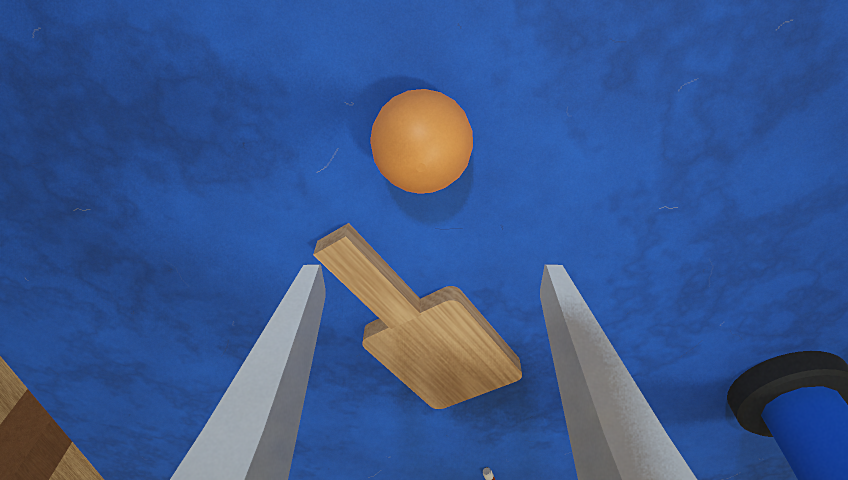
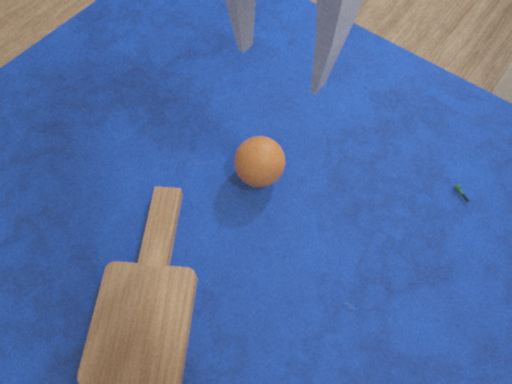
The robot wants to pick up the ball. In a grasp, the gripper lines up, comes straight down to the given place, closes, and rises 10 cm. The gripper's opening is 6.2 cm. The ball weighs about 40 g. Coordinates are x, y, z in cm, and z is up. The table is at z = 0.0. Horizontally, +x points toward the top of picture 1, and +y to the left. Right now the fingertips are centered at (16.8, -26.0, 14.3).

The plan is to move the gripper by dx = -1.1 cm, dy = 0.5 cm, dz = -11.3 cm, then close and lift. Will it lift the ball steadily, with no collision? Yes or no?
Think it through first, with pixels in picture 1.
Open fingertips: (356, 135) and (485, 134)
Their height above the table: 3.0 cm
Way in: clear.
The fingers overlap it by 2.0 cm from their tips.
Width at the pads: 4.8 cm
Once gripped, the pads press on it about 10° from head-on.
Weight: about 40 g
Center of mass: (421, 142), 0.6 cm horizontally from the middle of where it's gripped
The pads can hold that.
Answer: Yes

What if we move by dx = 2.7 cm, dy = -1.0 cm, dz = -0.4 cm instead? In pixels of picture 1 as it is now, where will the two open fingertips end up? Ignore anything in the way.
(350, 189) and (593, 188)

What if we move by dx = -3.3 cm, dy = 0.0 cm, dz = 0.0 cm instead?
(336, 352) and (527, 352)

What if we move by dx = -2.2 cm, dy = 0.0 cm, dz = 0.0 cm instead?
(332, 330) and (531, 330)

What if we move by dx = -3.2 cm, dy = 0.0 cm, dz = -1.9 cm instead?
(343, 308) and (519, 308)
